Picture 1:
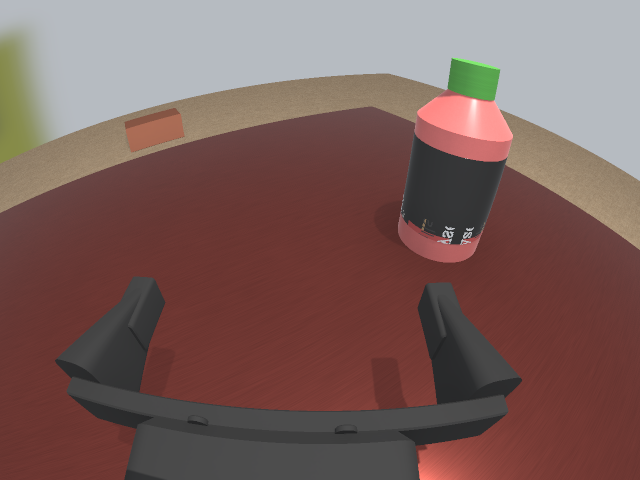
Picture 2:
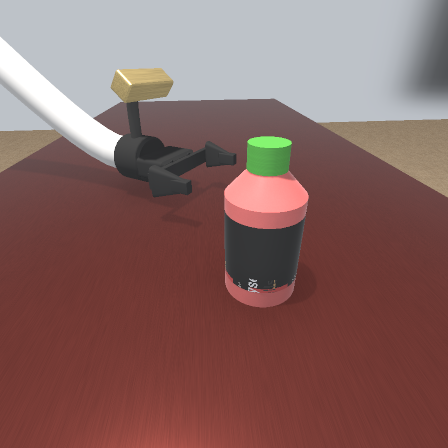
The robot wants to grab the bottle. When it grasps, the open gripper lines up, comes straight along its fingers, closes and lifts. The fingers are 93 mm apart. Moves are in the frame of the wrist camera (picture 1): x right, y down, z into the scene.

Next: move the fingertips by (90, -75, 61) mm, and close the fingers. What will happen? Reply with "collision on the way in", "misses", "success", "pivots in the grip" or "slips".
success

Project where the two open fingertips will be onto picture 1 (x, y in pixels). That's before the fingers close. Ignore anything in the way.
(378, 135) and (519, 150)

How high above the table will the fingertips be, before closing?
71 mm

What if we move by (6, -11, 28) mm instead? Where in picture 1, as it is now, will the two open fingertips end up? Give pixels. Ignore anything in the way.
(200, 257) and (414, 260)

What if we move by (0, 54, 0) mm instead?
(176, 420) and (410, 429)

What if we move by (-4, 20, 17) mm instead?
(174, 331) and (396, 338)

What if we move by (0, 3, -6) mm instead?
(153, 302) and (426, 309)
